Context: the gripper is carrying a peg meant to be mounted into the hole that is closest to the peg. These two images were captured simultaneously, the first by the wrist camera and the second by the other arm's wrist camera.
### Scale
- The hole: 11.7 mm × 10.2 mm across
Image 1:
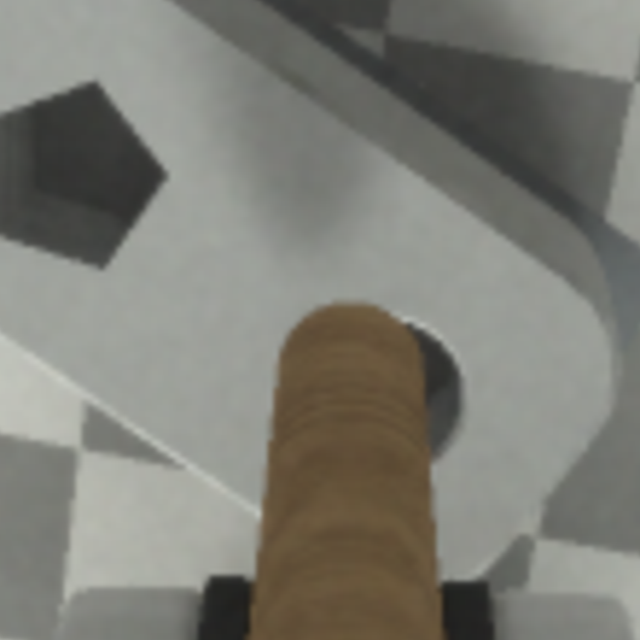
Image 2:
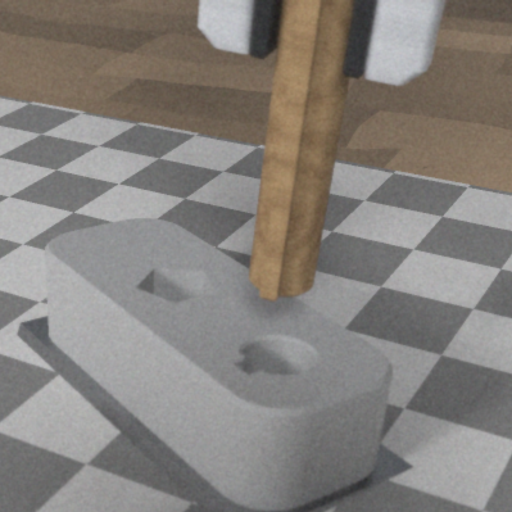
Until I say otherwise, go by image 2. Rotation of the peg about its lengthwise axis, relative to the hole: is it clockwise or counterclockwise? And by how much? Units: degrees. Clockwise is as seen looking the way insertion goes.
34 degrees counterclockwise
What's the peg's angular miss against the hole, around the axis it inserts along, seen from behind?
34 degrees counterclockwise
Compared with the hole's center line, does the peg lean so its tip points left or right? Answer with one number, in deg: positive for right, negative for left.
-2
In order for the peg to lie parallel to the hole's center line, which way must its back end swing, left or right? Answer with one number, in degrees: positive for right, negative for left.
-2
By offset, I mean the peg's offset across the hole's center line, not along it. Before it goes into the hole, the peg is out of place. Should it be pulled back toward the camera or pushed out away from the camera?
Pulled back
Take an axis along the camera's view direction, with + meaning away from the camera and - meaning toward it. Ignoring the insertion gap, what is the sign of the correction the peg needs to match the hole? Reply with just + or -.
-
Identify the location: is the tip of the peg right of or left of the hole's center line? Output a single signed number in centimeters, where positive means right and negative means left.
-0.1
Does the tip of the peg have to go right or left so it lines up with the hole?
Right
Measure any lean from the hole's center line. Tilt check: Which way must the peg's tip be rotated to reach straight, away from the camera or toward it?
The tip must be rotated 4° toward the camera.
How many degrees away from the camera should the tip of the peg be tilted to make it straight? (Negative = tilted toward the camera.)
-4°
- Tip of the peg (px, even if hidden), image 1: (350, 367)
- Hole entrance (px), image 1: (386, 396)
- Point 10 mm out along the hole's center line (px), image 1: (379, 446)
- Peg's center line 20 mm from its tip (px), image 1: (348, 501)
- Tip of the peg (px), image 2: (280, 282)
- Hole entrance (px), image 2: (278, 354)
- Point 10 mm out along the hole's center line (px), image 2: (285, 288)
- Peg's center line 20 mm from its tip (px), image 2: (301, 140)
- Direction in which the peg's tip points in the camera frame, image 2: [-0.08, 0.76, 0.65]
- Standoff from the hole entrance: 0.8 cm
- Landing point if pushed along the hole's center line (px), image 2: (274, 337)
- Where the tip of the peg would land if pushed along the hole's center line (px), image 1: (357, 329)
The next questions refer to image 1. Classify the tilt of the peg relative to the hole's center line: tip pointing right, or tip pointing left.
Left
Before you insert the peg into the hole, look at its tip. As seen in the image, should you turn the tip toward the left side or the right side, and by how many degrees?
The right side, 4 degrees
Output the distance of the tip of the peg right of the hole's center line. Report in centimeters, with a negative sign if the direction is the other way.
-0.3
